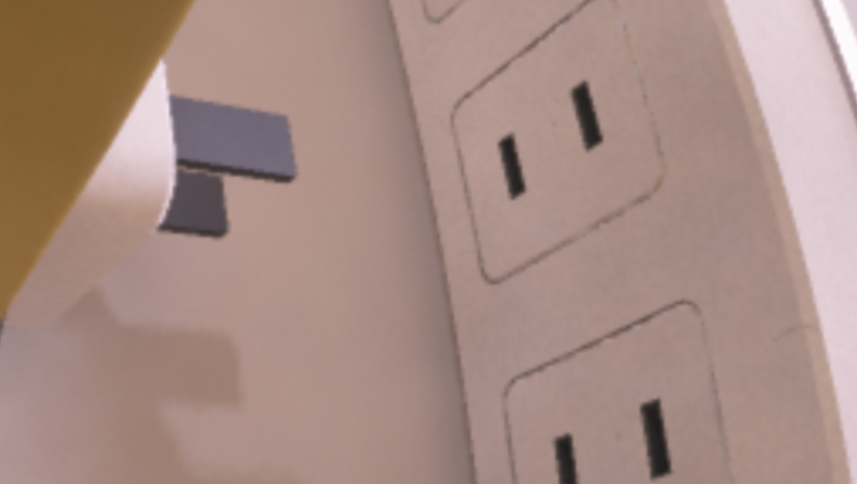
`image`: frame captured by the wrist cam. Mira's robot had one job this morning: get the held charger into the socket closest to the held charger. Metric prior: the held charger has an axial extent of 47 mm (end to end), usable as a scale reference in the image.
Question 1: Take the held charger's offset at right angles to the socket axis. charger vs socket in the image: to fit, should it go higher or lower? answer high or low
high
